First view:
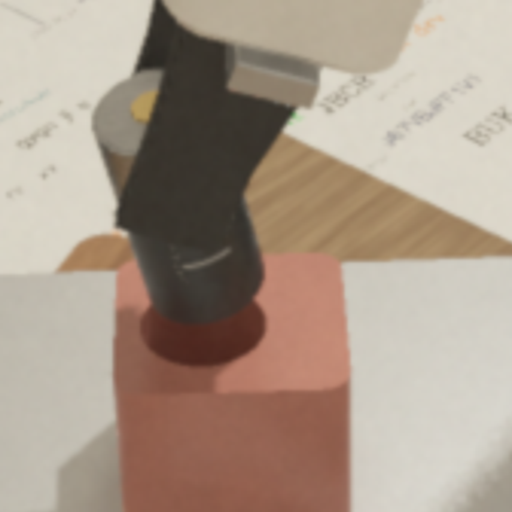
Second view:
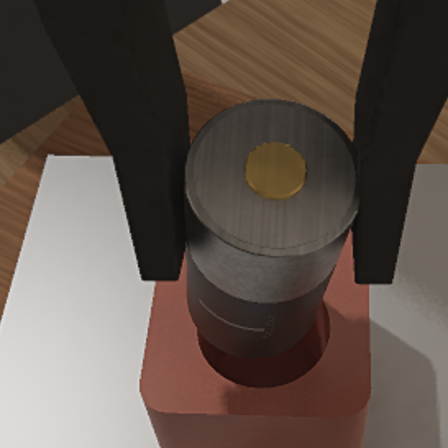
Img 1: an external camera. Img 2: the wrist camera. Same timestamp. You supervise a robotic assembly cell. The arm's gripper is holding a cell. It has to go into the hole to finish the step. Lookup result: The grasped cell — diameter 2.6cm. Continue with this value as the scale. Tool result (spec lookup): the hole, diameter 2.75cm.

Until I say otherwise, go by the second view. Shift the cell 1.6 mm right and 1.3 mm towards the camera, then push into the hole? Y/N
No. Tilt the cell's top 5° left and 11° away from the camera, pivoting on its tip. Then make that move, and push it straight in.
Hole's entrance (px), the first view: [203, 325]
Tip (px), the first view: [206, 280]
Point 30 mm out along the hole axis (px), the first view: [197, 213]
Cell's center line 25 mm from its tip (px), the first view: [180, 197]
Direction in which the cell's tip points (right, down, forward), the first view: [0.22, 0.75, 0.62]
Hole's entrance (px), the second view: [263, 325]
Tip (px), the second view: [253, 294]
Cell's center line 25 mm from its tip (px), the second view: [262, 243]
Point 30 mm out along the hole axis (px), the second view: [257, 244]
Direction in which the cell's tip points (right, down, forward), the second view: [-0.11, 0.45, 0.88]
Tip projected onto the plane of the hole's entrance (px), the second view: [255, 320]
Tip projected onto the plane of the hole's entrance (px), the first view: [208, 319]
